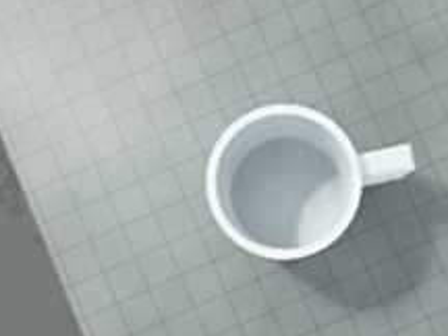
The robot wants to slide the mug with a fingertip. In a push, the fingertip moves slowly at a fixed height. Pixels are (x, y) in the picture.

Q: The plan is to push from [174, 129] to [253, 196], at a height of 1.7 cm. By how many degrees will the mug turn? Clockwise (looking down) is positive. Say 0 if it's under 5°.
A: -16
